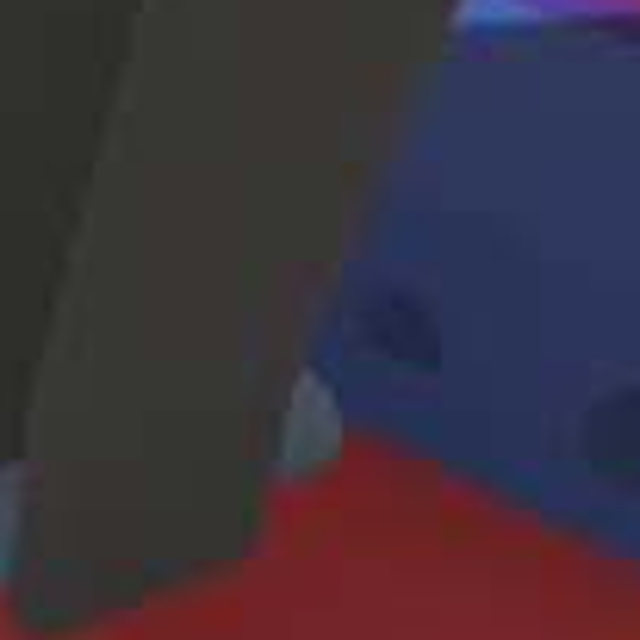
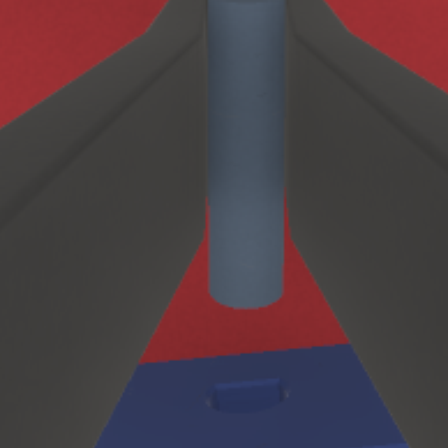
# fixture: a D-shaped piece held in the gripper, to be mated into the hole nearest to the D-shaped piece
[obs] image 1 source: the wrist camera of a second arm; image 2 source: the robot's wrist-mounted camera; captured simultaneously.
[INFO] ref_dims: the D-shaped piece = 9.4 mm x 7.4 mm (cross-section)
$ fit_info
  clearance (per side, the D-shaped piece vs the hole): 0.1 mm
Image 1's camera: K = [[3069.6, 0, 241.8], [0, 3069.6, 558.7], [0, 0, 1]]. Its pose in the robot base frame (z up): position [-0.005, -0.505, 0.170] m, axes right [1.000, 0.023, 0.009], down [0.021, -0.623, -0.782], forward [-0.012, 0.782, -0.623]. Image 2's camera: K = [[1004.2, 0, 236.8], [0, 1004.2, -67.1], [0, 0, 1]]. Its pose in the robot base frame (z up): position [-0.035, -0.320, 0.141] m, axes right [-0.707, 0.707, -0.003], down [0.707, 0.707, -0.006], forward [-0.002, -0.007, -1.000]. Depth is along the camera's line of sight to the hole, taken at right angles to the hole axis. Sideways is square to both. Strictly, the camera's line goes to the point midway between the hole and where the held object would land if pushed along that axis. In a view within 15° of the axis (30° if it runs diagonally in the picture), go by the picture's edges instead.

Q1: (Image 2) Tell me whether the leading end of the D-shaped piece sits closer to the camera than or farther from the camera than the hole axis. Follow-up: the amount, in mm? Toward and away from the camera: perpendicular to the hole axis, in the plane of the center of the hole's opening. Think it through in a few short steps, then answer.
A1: Image 2: tip at (246, 289), hole at (247, 392)
Image 1: tip at (301, 418), hole at (396, 338)
Let g be the gap along the axis, d the offset away from image 2's camera, and s the offset to the right in image 2
s ≈ 1.1 mm
In image 2 it looks 11.9 mm out along the axis: 0.91 g + 0.41 d = 11.9
In image 1 it looks 1.1 mm across the axis (down is positive): 0.68 d - 0.73 s = 1.1
Solving: g = 11.8 mm, d = 2.8 mm
Answer: 2.8 mm farther
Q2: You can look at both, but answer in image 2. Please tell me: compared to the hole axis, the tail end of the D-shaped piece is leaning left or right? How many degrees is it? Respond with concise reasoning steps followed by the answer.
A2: Tip at (246, 289)
30 mm back along its center line: (246, 60)
If it were straight, that would be at (222, 53)
The difference has a component of 22.0 px right
At about 8.03 px/mm, that's 22.0 / 8.03 = 2.7 mm
Its tail end leans asin(2.7 / 30) = 5° that way, so its tip points left
Answer: 5 deg right
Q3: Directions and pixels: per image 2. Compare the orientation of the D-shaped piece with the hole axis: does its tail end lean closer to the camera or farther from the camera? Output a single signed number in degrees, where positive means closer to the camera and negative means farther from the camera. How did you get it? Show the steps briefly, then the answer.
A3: If it were straight, the D-shaped piece would be seen about 71° from end-on
It's seen about 61° from end-on
Its tail end leans 71 - 61 = 10° closer to the camera, so its tip points farther from the camera
Answer: 10
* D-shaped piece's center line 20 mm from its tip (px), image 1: (133, 481)
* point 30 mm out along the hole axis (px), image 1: (171, 492)
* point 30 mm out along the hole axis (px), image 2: (223, 151)
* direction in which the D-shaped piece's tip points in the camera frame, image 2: [0.00, 0.99, 0.16]
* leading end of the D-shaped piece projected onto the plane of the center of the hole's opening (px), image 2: (255, 381)
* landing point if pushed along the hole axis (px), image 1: (386, 360)
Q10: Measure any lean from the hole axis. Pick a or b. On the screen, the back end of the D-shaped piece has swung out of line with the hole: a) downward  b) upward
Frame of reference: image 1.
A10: b
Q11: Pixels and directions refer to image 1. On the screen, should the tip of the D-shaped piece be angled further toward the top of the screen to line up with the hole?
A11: Yes
